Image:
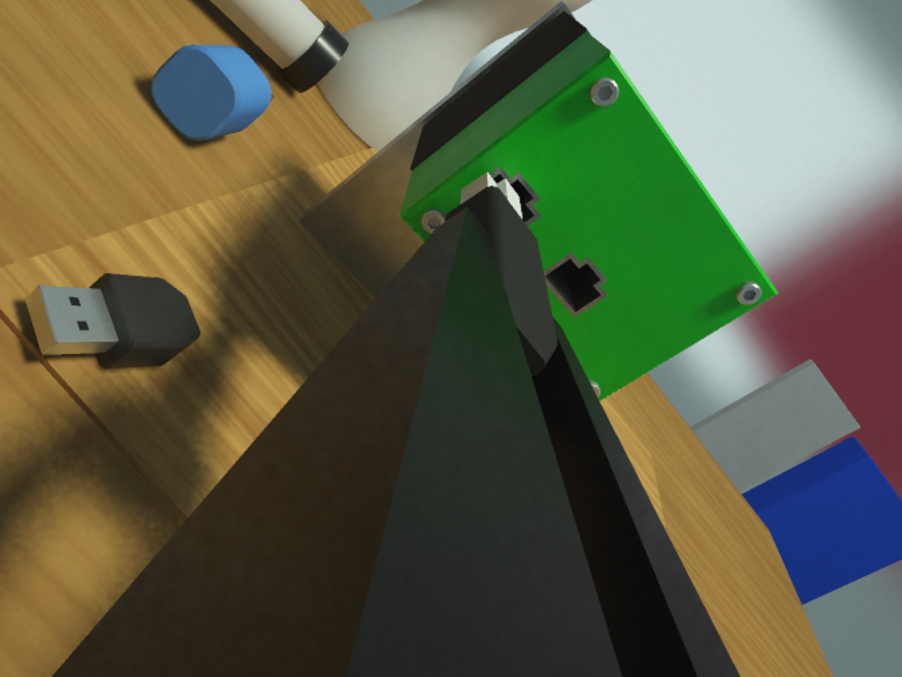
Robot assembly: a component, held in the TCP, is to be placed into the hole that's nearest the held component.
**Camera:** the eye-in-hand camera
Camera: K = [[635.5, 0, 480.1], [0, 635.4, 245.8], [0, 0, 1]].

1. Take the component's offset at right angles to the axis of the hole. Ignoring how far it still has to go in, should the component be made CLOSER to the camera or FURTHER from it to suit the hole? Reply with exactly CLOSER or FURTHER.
FURTHER
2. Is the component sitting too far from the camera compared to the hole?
No
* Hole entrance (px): [504, 204]
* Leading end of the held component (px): [490, 201]
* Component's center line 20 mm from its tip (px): [492, 241]
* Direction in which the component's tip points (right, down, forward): [0.00, -0.43, 0.90]
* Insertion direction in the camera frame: [0.00, -0.43, 0.90]
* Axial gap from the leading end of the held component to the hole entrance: 2.1 mm
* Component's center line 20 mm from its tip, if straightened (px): [492, 241]
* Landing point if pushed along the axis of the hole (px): [490, 197]
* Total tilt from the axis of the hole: 0°
